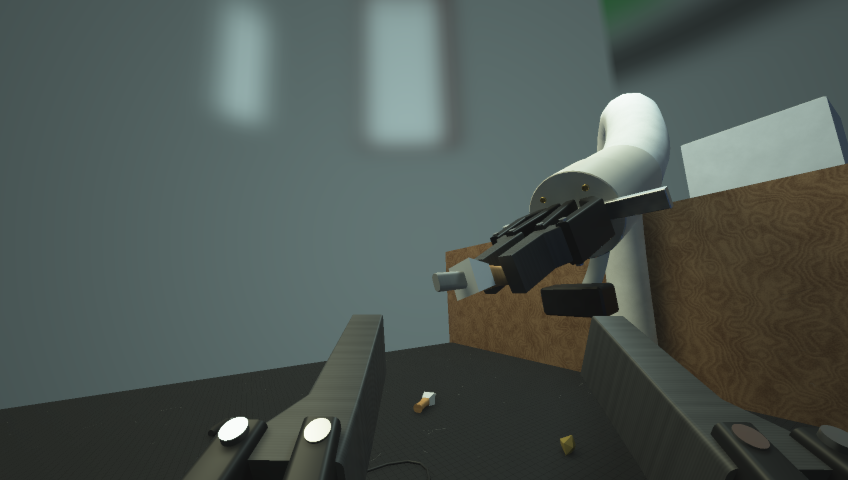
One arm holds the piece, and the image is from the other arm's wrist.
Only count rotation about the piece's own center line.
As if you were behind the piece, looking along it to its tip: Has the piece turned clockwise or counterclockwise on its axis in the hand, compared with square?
Clockwise

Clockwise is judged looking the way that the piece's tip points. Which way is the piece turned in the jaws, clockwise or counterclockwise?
Clockwise

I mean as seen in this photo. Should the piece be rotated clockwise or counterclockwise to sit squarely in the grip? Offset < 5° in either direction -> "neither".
Clockwise
